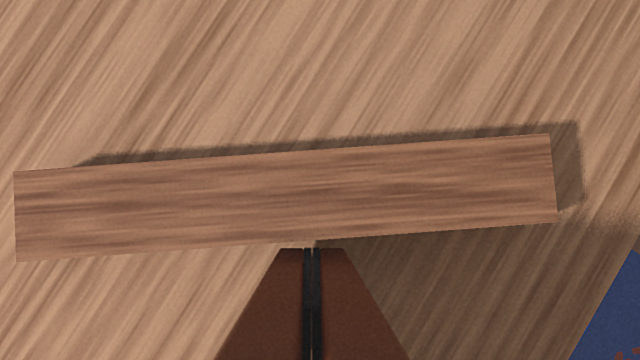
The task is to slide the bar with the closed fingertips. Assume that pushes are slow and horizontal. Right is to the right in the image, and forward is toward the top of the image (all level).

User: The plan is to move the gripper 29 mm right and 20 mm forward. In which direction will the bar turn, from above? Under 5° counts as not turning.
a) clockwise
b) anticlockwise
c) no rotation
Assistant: b
